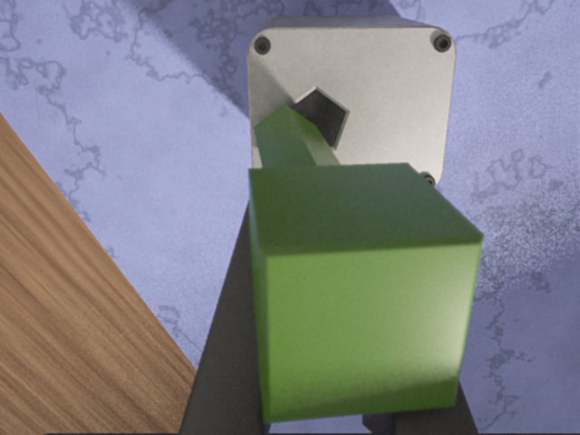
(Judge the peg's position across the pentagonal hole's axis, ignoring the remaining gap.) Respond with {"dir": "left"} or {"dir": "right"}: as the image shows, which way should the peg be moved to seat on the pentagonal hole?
{"dir": "right"}
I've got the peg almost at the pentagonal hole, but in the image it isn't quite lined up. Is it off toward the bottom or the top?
bottom
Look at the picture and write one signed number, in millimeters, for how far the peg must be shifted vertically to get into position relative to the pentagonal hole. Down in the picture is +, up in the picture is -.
-4.0 mm
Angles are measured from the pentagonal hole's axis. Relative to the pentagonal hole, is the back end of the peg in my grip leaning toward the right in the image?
Yes
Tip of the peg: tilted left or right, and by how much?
Left by 7°
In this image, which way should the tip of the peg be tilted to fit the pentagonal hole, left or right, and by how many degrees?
Right, 7 degrees
